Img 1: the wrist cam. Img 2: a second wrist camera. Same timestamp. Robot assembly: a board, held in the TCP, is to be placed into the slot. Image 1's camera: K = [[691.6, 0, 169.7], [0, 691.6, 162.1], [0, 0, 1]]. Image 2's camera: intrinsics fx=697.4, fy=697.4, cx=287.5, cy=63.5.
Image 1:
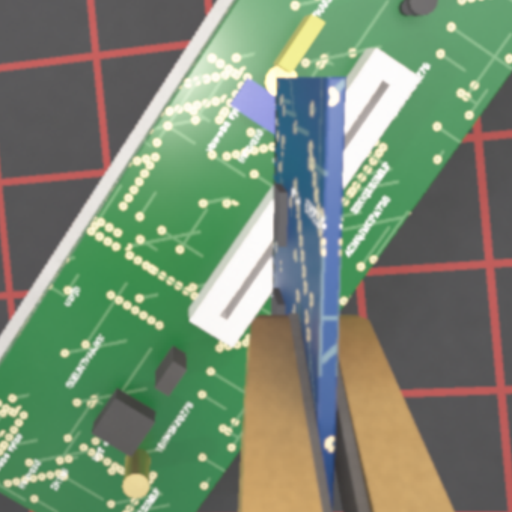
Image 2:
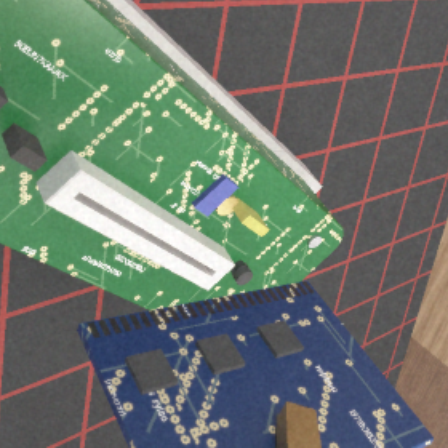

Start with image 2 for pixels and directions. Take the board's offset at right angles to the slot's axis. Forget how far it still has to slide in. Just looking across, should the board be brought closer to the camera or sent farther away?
farther away
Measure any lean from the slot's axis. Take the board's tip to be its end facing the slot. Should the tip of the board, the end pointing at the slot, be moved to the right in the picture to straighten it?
Yes
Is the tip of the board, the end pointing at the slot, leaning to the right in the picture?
No
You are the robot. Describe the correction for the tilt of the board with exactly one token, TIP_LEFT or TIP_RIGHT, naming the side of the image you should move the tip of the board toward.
TIP_RIGHT
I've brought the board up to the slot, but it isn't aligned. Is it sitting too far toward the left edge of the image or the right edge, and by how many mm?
The right edge, 3.4 mm
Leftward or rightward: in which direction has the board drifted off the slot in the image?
Rightward
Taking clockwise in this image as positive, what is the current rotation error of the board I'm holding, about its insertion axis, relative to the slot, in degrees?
-33.1°
